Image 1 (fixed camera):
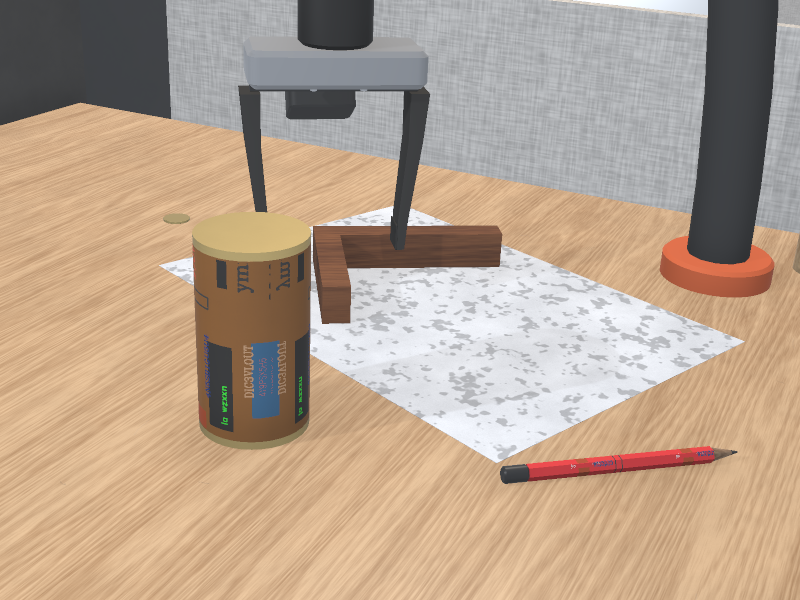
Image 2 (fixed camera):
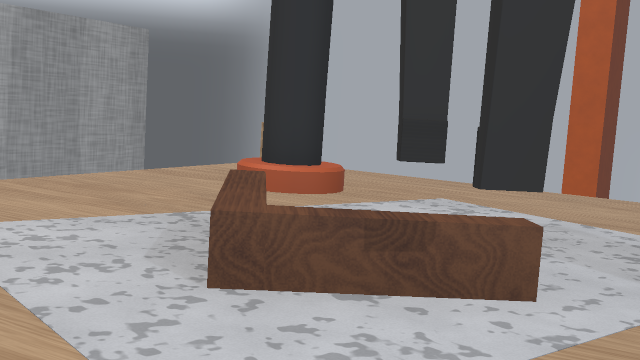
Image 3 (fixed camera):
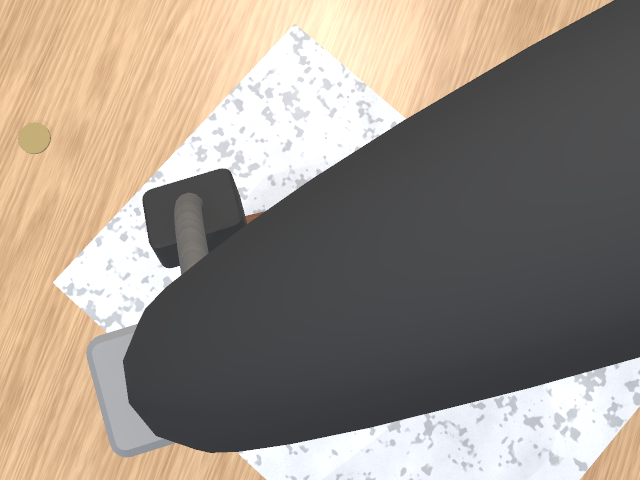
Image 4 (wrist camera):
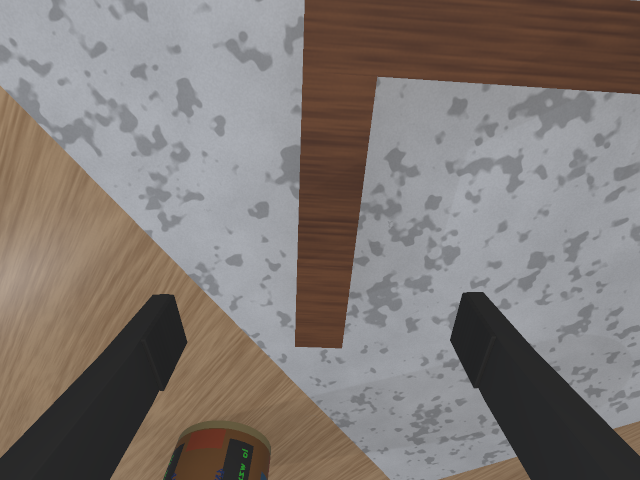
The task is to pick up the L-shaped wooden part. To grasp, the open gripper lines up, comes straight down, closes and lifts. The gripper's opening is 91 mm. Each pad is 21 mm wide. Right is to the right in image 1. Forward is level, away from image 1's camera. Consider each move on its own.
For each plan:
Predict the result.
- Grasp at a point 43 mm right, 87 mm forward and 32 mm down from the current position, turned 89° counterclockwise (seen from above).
It's held firmly, and lifts cleanly.
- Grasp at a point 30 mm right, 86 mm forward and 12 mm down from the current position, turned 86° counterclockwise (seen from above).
The fingers miss it, and close on air.
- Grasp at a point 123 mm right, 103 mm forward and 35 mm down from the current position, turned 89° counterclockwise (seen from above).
It's held firmly, and lifts cleanly.
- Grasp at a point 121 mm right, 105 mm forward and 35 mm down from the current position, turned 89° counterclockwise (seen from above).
It's held firmly, and lifts cleanly.
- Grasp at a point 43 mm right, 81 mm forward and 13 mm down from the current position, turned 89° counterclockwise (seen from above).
The fingers miss it, and close on air.
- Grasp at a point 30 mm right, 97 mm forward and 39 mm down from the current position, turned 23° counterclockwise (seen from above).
A finger hits the L-shaped wooden part on the way in.
